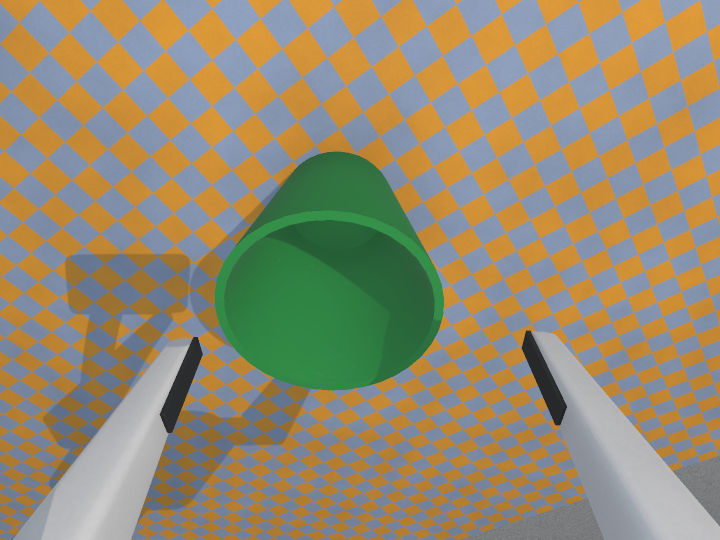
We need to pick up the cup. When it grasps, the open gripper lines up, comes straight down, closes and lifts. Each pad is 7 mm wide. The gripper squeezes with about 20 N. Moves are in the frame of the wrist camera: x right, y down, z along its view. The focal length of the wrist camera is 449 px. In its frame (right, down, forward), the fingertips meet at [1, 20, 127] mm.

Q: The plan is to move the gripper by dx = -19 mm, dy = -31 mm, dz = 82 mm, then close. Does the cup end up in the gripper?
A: No

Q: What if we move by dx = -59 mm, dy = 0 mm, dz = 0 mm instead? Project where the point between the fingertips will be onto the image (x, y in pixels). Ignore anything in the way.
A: [151, 342]

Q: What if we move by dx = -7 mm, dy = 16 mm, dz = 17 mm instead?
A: [340, 382]

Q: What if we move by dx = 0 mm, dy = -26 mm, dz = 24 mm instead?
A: [361, 253]

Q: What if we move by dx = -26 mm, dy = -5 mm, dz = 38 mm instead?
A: [291, 310]
